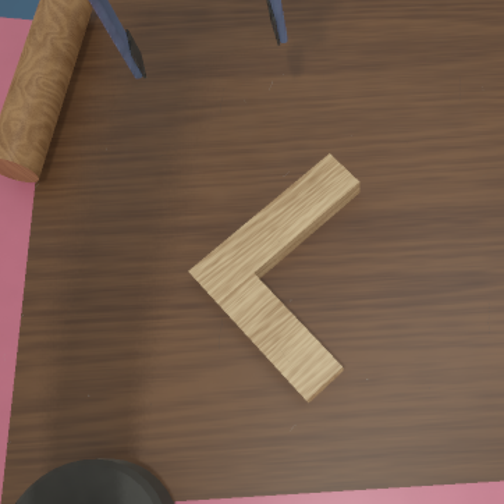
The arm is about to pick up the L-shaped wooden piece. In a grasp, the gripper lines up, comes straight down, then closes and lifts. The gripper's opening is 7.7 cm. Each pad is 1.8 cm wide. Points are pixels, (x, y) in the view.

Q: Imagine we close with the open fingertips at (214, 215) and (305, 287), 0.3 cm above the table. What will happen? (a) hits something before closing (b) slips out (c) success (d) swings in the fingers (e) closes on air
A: c
